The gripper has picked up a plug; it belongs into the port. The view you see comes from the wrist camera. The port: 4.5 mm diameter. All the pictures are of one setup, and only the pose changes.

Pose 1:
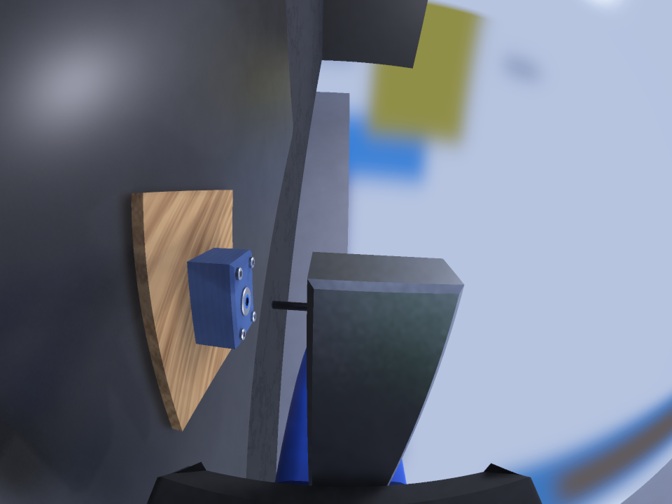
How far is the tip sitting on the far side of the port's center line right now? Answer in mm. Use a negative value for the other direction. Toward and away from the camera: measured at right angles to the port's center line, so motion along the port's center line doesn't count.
+1.3

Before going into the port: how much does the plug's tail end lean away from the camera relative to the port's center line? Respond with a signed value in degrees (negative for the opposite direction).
0

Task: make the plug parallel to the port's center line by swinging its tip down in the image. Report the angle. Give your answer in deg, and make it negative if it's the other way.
0
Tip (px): [271, 304]
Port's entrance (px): [247, 301]
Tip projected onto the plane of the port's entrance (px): [247, 302]
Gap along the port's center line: 12.3 mm

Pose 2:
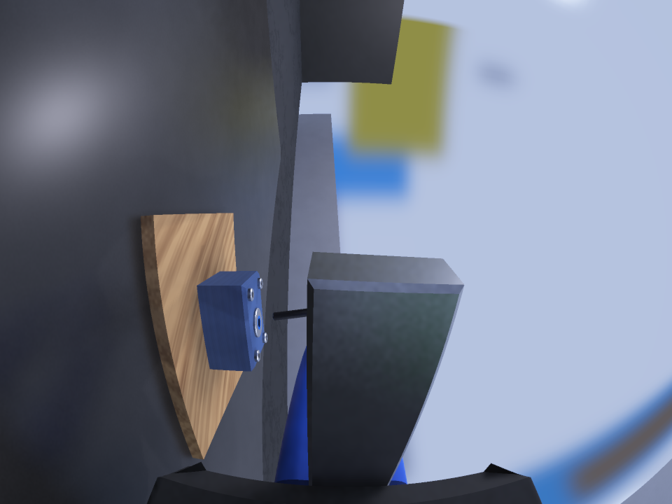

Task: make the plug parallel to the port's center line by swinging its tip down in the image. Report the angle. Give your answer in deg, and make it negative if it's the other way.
-6
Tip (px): [273, 316]
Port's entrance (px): [259, 322]
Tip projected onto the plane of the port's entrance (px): [258, 316]
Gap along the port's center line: 6.9 mm

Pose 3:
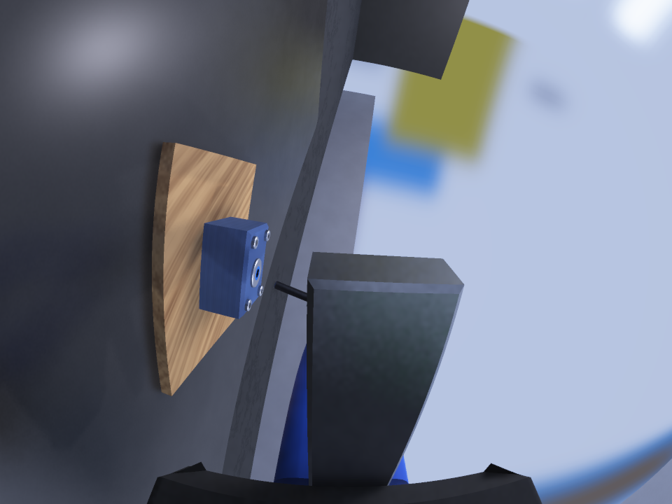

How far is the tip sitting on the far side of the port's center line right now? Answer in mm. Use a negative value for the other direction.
+2.2

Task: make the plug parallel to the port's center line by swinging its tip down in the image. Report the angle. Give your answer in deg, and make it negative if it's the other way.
+11
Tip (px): [275, 284]
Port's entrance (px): [257, 273]
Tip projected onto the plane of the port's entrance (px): [257, 280]
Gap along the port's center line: 9.2 mm

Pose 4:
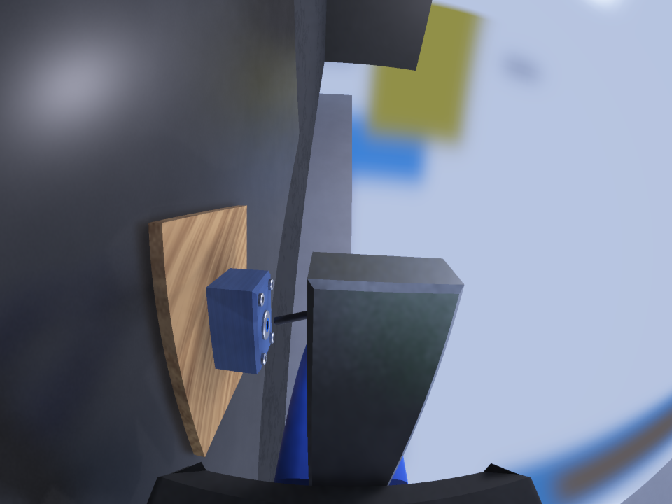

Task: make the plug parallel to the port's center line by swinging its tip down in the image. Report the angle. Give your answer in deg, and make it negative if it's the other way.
-15
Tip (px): [274, 321]
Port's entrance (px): [267, 325]
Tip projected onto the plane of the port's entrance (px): [268, 321]
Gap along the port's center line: 2.8 mm
